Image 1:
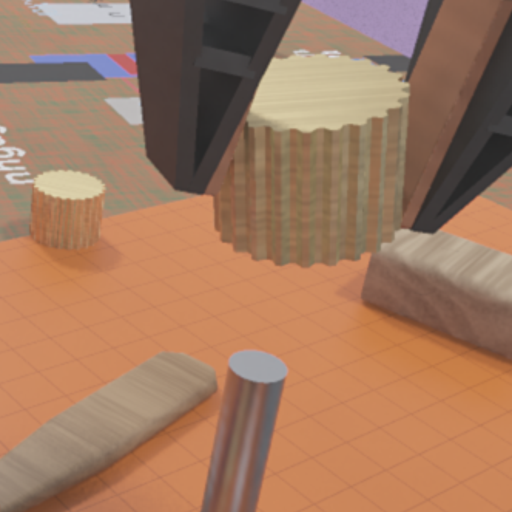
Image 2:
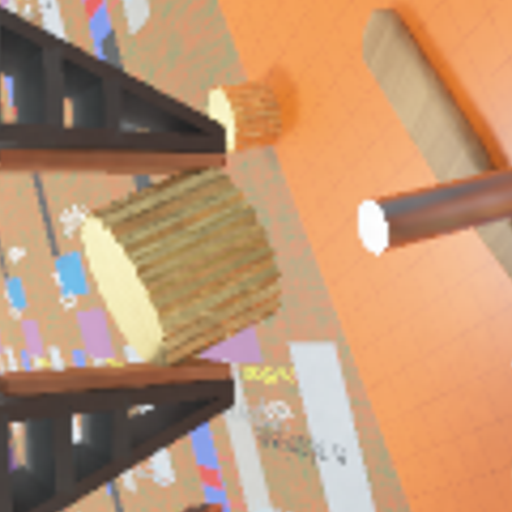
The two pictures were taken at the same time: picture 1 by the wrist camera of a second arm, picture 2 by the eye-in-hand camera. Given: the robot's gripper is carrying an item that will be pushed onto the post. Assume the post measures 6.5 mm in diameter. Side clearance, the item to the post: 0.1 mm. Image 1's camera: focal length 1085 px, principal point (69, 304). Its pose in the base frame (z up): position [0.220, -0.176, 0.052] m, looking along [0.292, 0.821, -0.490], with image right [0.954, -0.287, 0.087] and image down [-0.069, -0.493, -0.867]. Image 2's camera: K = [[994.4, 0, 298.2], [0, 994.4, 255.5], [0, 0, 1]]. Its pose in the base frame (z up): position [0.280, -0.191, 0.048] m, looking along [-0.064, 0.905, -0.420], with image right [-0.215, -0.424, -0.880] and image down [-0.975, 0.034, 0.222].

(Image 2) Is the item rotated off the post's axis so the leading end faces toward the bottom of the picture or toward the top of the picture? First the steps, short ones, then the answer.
Leading end at (234, 240)
10 mm back along its center line: (156, 278)
If it were straight, that would be at (150, 260)
The difference has a component of 19.0 px toward the bottom of the picture
At about 9.29 px/mm, that's 19.0 / 9.29 = 2.0 mm
Its back end leans asin(2.0 / 10) = 12° that way, so its leading end points toward the top of the picture
Final answer: Up
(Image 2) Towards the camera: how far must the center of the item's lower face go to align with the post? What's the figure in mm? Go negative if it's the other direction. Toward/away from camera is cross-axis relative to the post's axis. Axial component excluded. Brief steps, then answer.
Image 2: leading end at (234, 240), post at (372, 226)
Image 1: leading end at (305, 219), post at (257, 366)
Let g be the gap along the axis, d the offset away from image 2's camera, and s the offset downward in image 2
s ≈ -2.2 mm
In image 2 it looks 15.2 mm out along the axis: 0.87 g + 0.49 d + 0.01 s = 15.2
In image 1 it looks 1.8 mm across the axis (right is positive): -0.56 d - 0.83 s = 1.8
Solving: g = 17.5 mm, d = 0.0 mm
Final answer: 0.0
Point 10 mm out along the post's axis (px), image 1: (274, 285)
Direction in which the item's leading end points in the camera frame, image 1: [0.11, 0.83, 0.54]
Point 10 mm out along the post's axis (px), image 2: (298, 245)
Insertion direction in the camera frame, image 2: [0.88, -0.22, 0.42]
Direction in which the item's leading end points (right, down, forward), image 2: [0.82, -0.42, 0.40]
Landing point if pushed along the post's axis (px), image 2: (367, 208)
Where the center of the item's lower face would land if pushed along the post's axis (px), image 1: (275, 363)
